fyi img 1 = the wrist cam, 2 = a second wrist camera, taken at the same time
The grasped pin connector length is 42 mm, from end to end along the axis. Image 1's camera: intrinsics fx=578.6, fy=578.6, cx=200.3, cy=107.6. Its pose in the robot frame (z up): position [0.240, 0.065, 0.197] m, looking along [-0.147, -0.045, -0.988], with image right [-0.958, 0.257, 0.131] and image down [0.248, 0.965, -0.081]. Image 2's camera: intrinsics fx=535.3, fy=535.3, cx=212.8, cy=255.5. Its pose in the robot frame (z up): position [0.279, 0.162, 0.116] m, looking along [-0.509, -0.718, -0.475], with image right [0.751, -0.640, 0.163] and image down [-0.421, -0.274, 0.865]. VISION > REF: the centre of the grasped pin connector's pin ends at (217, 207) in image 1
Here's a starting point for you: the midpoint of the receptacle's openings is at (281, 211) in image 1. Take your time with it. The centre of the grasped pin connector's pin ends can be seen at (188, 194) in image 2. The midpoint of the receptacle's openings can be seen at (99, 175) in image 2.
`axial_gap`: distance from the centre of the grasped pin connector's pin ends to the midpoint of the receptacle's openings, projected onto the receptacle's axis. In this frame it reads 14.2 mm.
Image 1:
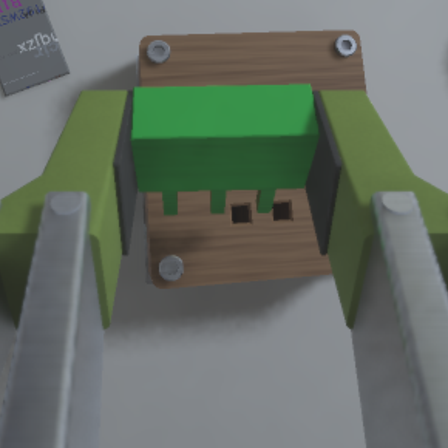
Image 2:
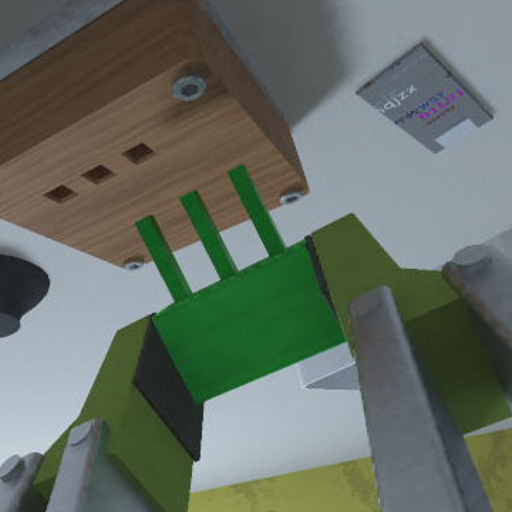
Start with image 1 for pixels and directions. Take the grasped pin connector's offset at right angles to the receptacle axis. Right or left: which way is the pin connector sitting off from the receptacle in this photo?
left
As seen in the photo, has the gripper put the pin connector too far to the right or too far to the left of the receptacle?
It has put it too far to the left.
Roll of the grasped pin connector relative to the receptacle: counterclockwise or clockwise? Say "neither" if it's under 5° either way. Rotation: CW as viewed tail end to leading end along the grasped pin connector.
neither
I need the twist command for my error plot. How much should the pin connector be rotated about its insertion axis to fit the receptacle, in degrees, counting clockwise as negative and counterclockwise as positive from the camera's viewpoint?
4.0°
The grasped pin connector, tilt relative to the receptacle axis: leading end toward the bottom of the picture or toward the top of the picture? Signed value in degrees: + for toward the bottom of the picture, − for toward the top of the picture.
26.3
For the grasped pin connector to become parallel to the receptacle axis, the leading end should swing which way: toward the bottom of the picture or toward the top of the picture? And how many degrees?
26.3° up
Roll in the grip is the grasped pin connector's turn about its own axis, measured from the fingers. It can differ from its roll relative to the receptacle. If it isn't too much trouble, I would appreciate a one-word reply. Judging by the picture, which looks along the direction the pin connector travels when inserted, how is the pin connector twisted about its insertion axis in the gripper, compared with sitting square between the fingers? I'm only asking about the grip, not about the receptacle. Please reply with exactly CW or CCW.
CCW
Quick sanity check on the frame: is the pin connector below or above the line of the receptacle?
Above
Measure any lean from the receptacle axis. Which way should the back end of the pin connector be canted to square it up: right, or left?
It should be canted right.
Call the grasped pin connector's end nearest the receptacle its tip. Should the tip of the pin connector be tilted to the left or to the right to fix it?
The tip should be tilted to the left.
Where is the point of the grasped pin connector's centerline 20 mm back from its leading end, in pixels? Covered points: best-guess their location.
(220, 167)
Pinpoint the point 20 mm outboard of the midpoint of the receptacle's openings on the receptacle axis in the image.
(302, 210)
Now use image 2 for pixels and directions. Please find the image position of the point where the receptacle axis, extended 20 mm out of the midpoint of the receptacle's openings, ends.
(110, 248)
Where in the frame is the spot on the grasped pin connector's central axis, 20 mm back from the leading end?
(229, 274)
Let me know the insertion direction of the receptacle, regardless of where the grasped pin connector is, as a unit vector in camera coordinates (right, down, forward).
[-0.21, -0.90, 0.39]
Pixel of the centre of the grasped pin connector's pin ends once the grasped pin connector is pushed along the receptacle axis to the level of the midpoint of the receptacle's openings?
(176, 141)
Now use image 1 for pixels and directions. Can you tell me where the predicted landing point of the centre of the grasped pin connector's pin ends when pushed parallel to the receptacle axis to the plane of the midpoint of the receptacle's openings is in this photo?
(209, 208)
